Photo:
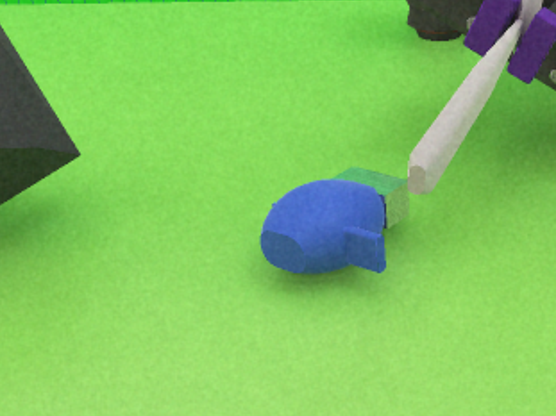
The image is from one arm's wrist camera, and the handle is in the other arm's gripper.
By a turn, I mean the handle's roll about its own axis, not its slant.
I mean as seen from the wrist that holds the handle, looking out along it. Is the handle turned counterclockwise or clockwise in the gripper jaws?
clockwise
